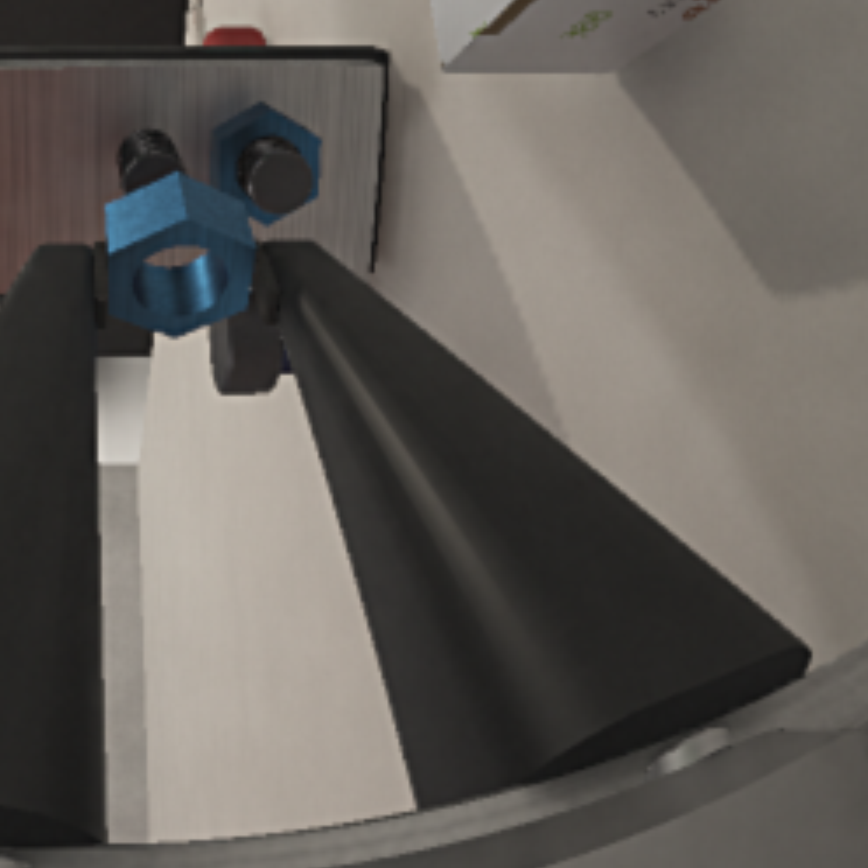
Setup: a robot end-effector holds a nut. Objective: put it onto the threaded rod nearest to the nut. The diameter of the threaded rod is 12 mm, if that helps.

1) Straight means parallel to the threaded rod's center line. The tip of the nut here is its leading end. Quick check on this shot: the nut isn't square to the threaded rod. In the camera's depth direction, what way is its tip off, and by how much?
Toward the camera, 21°
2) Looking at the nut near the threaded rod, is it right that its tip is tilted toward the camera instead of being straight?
Yes
